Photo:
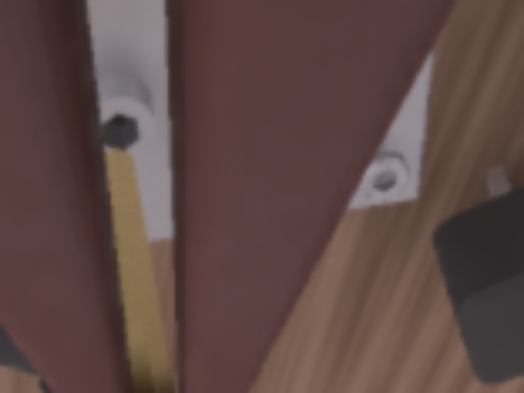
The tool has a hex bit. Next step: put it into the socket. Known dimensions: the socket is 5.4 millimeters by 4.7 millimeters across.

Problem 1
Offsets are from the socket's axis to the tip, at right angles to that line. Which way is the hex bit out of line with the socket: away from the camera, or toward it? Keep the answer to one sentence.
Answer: It is out of line toward the camera.

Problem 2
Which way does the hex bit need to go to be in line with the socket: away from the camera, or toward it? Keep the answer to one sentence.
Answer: It needs to go away from the camera.

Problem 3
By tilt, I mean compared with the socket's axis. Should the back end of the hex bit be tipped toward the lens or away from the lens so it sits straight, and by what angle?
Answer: Toward the lens, 5°

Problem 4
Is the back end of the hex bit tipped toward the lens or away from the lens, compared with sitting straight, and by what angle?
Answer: Away from the lens, 5°

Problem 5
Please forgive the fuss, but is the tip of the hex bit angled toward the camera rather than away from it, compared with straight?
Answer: Yes

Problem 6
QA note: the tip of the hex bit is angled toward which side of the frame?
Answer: Left

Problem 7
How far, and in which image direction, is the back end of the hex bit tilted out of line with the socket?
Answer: 2° to the right

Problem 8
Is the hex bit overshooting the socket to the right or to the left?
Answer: left
